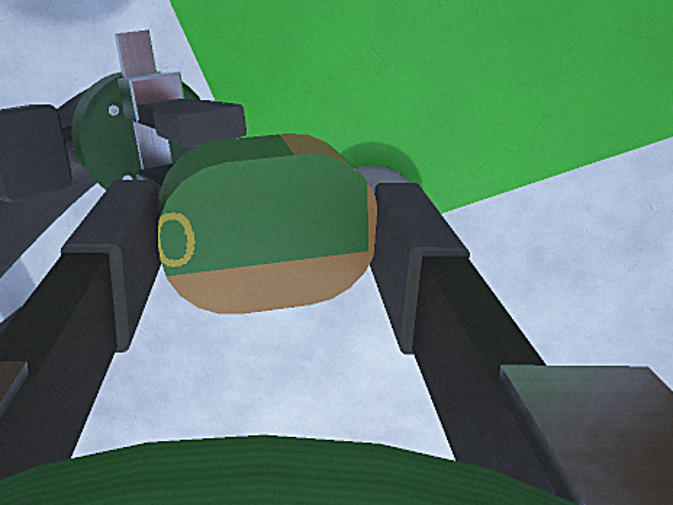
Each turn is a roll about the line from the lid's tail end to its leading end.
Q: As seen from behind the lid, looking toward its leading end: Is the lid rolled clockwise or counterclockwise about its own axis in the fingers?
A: Counterclockwise
